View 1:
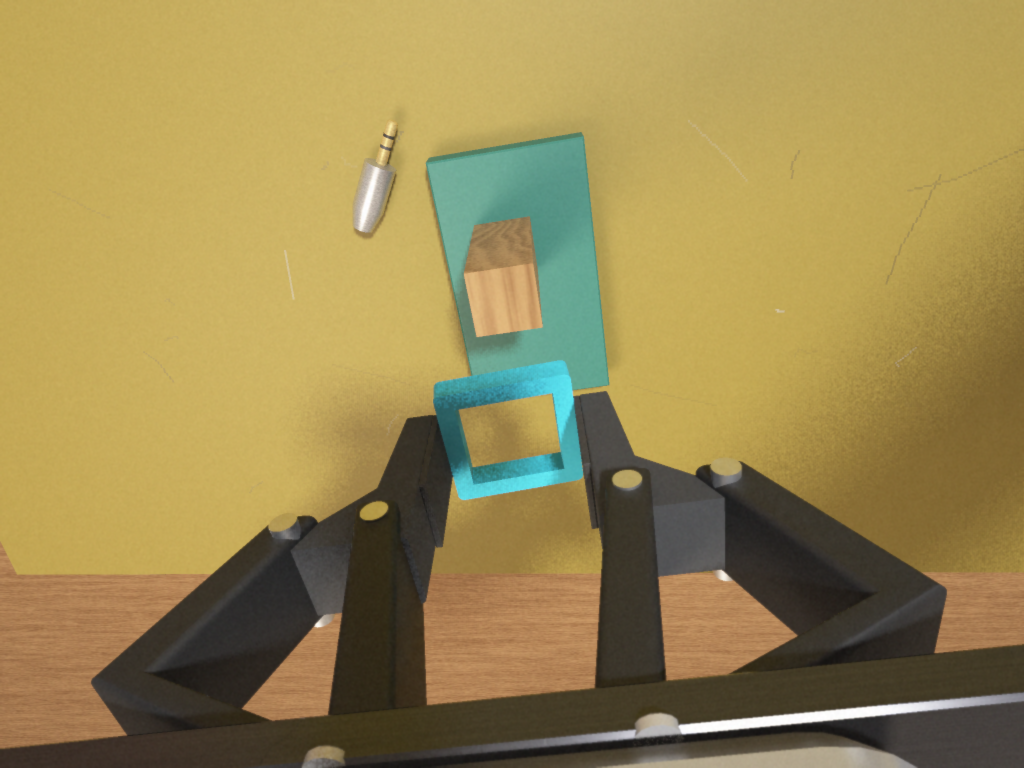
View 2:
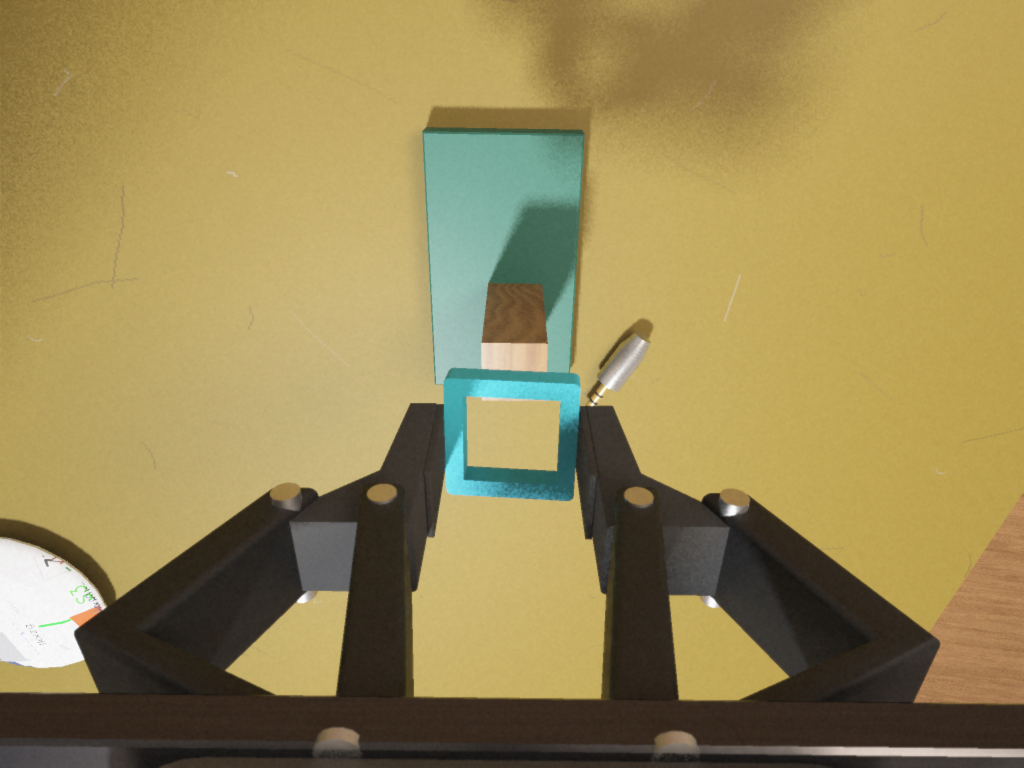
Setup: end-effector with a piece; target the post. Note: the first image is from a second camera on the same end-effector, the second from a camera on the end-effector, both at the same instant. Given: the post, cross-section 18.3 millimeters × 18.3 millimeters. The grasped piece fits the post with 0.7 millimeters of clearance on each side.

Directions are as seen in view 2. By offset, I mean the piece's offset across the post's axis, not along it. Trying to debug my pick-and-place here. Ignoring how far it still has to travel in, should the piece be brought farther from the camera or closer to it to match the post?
Farther

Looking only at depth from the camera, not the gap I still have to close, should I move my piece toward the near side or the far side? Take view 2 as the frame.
Toward the far side.

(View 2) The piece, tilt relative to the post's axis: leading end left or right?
Right

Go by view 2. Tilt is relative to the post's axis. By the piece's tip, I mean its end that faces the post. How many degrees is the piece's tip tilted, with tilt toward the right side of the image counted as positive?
4°

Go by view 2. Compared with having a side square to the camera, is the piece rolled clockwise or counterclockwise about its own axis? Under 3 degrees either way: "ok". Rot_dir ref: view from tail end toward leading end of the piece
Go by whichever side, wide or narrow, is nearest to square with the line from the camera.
Counterclockwise

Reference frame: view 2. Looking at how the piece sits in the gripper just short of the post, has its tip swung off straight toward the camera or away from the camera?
Its tip has swung 5° away from the camera.

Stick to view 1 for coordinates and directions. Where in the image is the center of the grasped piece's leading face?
[509, 424]

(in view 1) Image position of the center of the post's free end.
[504, 301]

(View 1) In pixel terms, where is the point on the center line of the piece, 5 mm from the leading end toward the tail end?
[511, 438]

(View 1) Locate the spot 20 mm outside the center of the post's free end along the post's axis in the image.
[502, 331]

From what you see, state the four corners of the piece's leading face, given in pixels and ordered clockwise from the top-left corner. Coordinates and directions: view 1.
[432, 382], [565, 358], [579, 462], [459, 483]

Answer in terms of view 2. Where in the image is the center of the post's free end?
[514, 372]

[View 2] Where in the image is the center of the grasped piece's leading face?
[512, 428]

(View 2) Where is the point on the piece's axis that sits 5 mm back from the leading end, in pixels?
[510, 439]

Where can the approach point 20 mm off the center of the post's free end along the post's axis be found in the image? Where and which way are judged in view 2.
[513, 408]

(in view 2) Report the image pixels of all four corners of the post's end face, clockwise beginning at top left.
[481, 342], [547, 343], [545, 401], [482, 400]

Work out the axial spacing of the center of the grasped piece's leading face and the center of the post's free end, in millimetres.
45.5 mm

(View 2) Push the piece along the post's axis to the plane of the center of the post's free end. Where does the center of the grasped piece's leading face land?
[513, 339]

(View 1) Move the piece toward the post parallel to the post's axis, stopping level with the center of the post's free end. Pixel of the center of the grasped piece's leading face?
[511, 335]
